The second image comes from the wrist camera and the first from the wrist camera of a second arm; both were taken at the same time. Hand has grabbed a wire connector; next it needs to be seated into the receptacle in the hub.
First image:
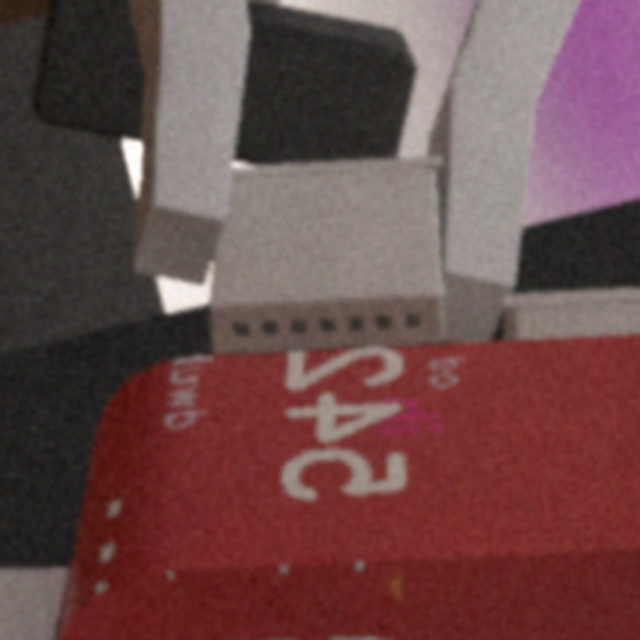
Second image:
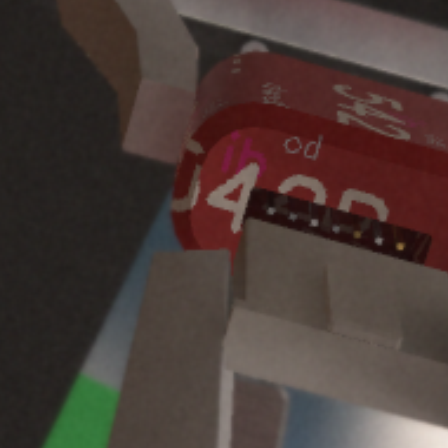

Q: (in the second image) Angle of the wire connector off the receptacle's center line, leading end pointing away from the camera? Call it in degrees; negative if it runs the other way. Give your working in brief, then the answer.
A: If it were straight, the wire connector would be seen about 19° from end-on
It's seen about 19° from end-on
Its rear end leans 19 - 19 = 0°
=> 0
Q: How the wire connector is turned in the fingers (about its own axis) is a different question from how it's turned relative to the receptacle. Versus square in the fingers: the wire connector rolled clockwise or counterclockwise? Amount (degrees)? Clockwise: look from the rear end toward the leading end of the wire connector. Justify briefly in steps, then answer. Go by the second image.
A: Across its leading end, its midline runs from [239, 239] to [442, 295]
Square in the fingers, that would run from [235, 272] to [447, 263]
So it's rolled about 19° clockwise
=> Clockwise, 19°
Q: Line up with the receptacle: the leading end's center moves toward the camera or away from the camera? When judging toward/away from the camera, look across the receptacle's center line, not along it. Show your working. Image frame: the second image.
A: The second image: leading end at [341, 267], receptacle at [336, 233]
The first image: leading end at [326, 325], receptacle at [339, 437]
Let g be the gap along the axis, d the offset away from the second image's camera, and s the offset to the right in the second image
s ≈ 0.1 mm
In the second image it looks 3.4 mm out along the axis: 0.31 g + 0.95 d = 3.4
In the first image it looks 9.8 mm out along the axis: 0.55 g + 0.79 d - 0.27 s = 9.8
Solving: g = 24.0 mm, d = -4.2 mm
=> Away
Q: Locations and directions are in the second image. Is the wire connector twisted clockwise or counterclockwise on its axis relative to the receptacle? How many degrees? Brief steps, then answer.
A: Across its leading end, its midline runs from [239, 239] to [442, 295]
Matched to the receptacle, that would run from [239, 239] to [442, 295]
So it's rolled about 0°
=> 0°
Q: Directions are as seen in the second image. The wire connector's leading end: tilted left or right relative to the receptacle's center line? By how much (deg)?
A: 0°
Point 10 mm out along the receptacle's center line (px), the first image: [340, 370]
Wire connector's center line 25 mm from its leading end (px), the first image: [329, 195]
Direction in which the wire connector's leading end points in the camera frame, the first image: [0.00, 0.53, -0.85]
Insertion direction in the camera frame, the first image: [-0.01, 0.53, -0.85]
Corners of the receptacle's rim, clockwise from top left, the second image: [252, 185], [433, 235], [419, 279], [238, 230]
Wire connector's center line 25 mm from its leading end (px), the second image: [352, 363]
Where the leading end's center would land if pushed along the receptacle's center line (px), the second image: [333, 197]
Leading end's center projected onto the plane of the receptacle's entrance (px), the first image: [322, 479]
